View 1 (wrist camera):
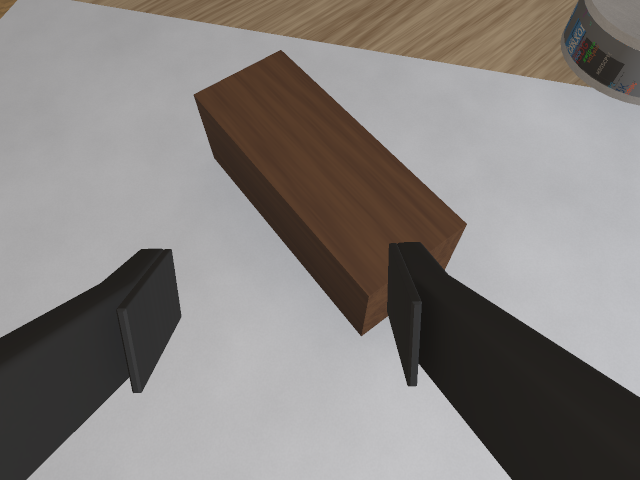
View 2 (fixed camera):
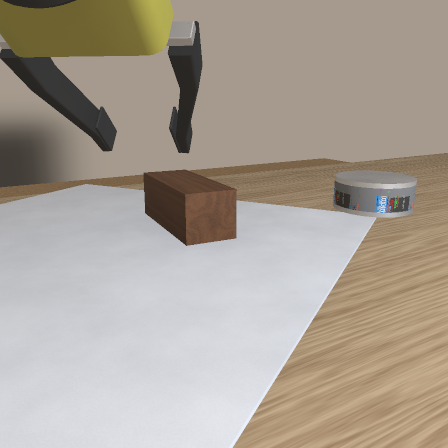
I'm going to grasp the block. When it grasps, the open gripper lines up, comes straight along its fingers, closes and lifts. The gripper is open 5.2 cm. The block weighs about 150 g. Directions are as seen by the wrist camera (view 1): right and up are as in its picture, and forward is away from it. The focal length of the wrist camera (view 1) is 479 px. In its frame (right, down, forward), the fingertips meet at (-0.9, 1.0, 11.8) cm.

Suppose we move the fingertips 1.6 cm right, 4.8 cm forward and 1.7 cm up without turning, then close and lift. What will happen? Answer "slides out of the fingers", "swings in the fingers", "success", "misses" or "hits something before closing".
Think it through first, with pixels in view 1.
Open fingertips: (265, 222) and (415, 219)
Their height above the table: 5.2 cm
Way in: clear.
Between the pads: nothing. They close 0.2 cm to the side of it.
Answer: misses

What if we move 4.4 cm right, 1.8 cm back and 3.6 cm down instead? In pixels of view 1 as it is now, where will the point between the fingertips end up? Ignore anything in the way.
(487, 461)

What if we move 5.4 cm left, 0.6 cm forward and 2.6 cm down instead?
(76, 380)
